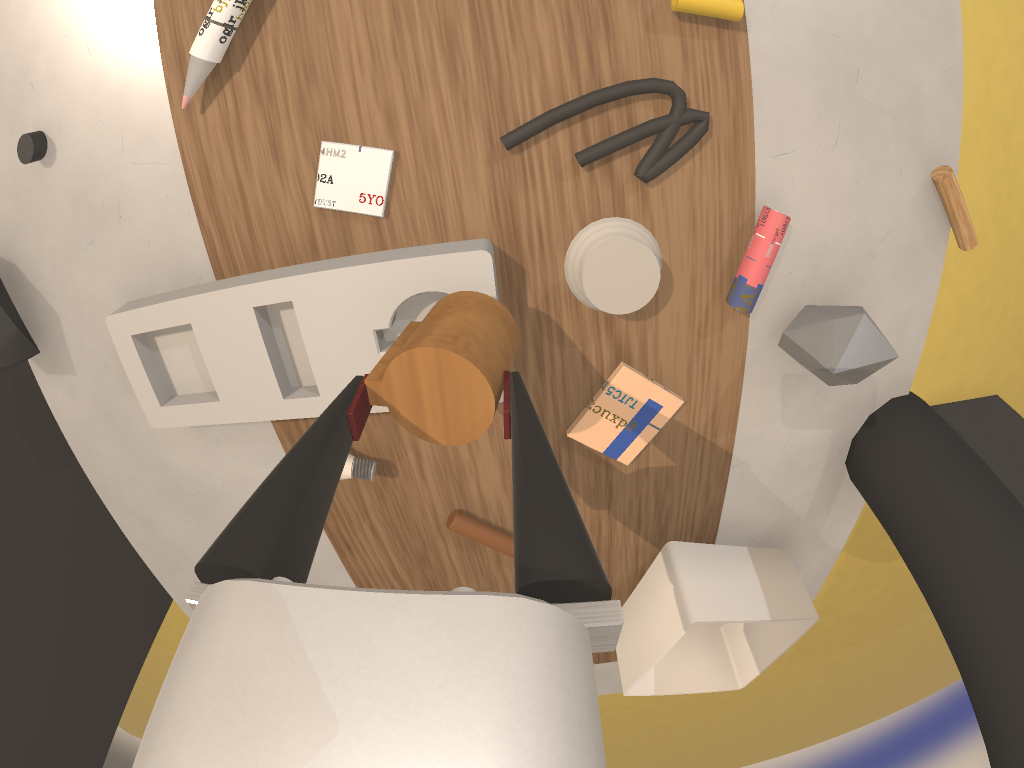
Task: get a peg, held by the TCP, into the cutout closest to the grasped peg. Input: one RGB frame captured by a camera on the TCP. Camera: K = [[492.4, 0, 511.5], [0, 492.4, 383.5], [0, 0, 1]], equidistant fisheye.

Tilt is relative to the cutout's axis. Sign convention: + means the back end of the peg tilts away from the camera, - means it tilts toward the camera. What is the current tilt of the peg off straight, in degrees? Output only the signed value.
+5
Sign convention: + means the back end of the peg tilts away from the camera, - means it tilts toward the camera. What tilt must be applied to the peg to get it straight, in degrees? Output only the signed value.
-5
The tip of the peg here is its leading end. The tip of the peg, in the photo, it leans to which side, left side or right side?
right
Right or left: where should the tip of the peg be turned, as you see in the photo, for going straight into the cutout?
left
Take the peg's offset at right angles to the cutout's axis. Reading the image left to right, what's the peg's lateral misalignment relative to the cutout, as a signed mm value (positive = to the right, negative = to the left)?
+15.0 mm
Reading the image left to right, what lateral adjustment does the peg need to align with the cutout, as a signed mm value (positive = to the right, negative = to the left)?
-15.0 mm
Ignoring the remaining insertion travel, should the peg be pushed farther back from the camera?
Yes.
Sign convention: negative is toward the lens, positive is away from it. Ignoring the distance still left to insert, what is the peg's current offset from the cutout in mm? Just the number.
-8.3
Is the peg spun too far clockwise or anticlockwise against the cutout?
clockwise
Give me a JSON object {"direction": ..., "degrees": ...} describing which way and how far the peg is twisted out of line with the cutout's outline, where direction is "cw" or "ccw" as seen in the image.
{"direction": "cw", "degrees": 4}
